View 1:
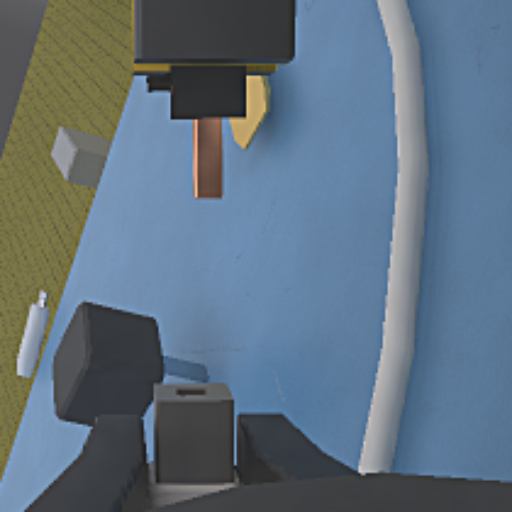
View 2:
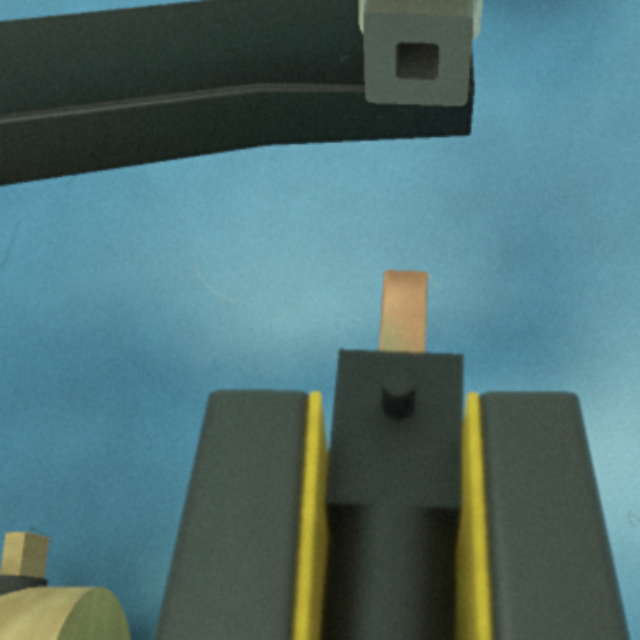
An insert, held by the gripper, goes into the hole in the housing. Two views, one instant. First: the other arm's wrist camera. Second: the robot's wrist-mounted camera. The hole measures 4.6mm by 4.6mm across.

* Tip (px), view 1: (207, 197)
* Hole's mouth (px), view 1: (192, 391)
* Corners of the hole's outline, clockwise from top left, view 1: (175, 388), (206, 388), (208, 395), (177, 395)
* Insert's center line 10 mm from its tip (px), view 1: (207, 127)
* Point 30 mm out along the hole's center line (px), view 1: (190, 187)
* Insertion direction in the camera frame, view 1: [0.02, 0.99, 0.14]
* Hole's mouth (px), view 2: (417, 61)
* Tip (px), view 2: (405, 284)
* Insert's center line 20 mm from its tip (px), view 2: (395, 478)
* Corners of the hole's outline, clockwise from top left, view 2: (395, 41), (439, 43), (437, 80), (395, 78)
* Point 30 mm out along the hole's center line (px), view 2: (405, 278)
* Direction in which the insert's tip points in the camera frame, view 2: [0.04, -0.84, 0.55]
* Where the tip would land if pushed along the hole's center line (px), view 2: (416, 80)
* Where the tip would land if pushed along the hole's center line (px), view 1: (208, 391)

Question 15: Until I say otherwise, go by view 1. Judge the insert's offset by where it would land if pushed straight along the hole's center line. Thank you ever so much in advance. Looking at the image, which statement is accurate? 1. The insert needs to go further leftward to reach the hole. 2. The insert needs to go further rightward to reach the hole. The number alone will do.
1

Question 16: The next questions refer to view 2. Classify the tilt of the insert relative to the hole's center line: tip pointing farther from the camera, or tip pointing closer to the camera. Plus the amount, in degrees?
0°
